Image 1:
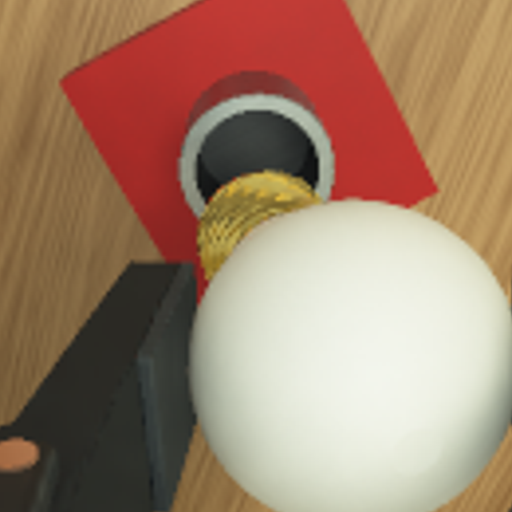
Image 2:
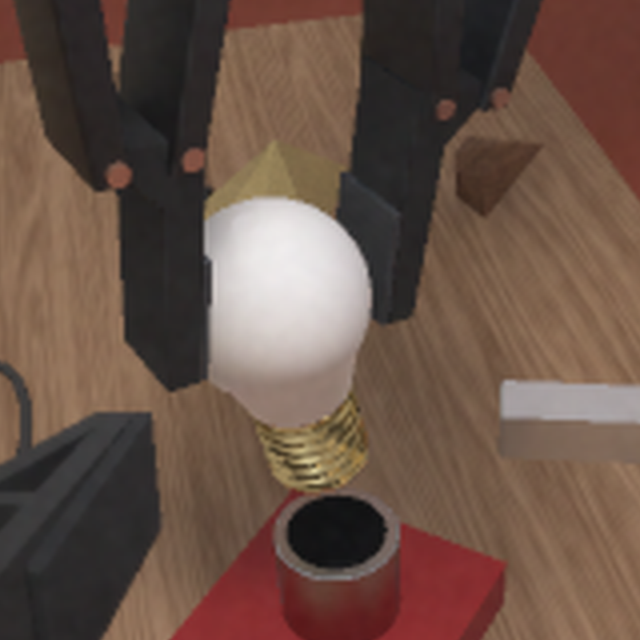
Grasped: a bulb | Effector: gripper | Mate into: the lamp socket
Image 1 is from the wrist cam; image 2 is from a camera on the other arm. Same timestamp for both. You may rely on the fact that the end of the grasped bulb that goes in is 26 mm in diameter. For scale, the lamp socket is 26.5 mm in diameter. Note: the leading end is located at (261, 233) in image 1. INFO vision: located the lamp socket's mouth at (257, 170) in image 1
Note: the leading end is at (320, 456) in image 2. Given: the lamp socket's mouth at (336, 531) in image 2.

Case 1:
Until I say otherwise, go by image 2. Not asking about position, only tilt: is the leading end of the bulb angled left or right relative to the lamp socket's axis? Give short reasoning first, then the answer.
Leading end at (320, 456)
50 mm back along its center line: (274, 313)
If it were straight, that would be at (310, 296)
The difference has a component of 37.0 px left
At about 4.44 px/mm, that's 37.0 / 4.44 = 8.3 mm
Its back end leans asin(8.3 / 50) = 10° that way, so its leading end points right
Final answer: Right
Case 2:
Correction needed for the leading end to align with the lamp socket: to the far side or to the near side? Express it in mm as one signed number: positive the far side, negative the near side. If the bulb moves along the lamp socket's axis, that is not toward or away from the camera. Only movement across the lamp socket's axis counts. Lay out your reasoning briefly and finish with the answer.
Image 2: leading end at (320, 456), lamp socket at (336, 531)
Image 1: leading end at (261, 233), lamp socket at (257, 170)
Let g be the gap along the axis, d the offset away from image 2's camera, and s the offset to the right in image 2
s ≈ -2.8 mm
In image 2 it looks 19.1 mm out along the axis: 0.68 g + 0.74 d = 19.1
In image 1 it looks -0.9 mm across the axis (right is positive): -0.59 d - 0.81 s = -0.9
Solving: g = 22.2 mm, d = 5.4 mm
Final answer: -5.4
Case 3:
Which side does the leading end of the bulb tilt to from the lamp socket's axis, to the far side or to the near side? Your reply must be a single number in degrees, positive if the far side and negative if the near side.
5
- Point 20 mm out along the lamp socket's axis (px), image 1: (261, 199)
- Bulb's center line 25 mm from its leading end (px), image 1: (296, 283)
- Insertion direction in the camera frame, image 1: [-0.14, -0.30, 0.94]
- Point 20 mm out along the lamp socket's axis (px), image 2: (333, 477)
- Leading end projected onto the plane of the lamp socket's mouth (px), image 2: (324, 517)
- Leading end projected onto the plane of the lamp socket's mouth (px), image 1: (256, 198)
